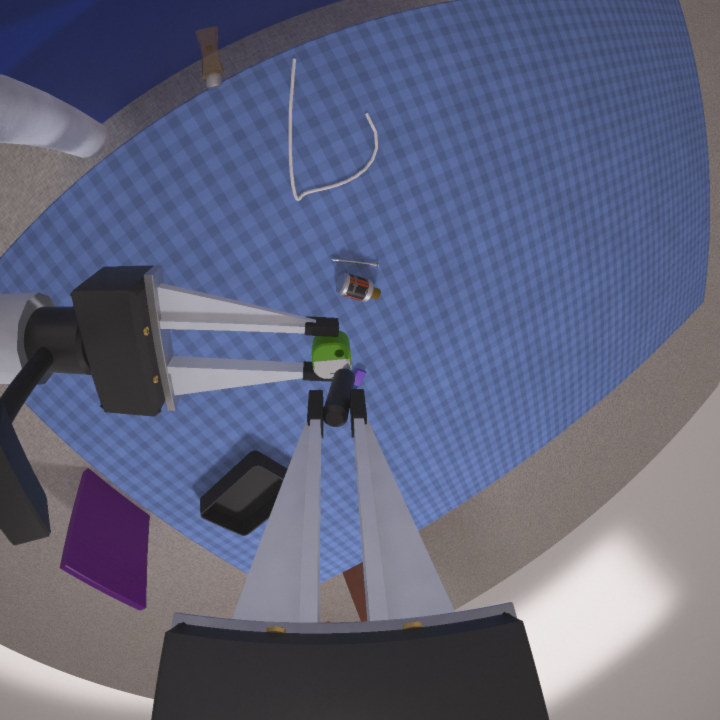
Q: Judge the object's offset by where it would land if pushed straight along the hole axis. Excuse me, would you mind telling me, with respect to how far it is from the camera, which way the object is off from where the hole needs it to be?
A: Too far from the camera
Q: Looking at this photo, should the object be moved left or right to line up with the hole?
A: It should be moved left.
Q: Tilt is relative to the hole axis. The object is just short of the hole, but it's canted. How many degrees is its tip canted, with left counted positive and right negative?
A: -7°
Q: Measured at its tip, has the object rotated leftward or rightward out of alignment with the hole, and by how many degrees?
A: Rightward, 7°
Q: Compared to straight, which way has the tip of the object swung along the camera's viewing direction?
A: Away from the camera
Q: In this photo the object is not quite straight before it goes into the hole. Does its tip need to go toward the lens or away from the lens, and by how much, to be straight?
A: Toward the lens, 10°
